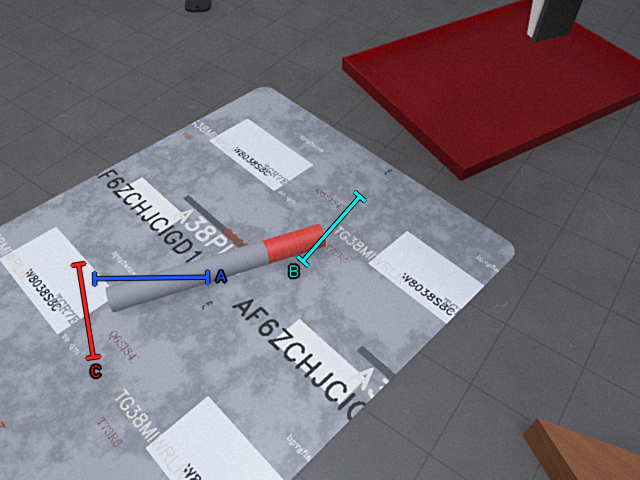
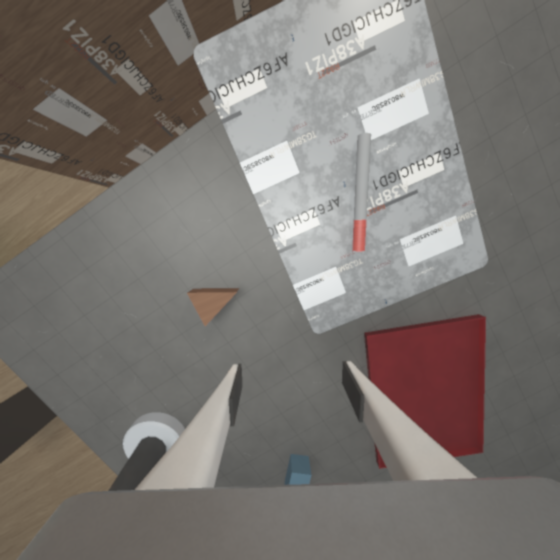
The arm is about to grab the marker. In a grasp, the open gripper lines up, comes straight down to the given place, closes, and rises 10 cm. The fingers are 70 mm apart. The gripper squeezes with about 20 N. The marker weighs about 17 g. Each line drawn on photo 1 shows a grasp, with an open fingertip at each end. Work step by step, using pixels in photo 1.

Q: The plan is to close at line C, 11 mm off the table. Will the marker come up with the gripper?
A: Open fingertips: (78, 264) and (93, 357)
Way in: clear.
Between the pads: nothing. They close 5 mm to the side of it.
Answer: No.
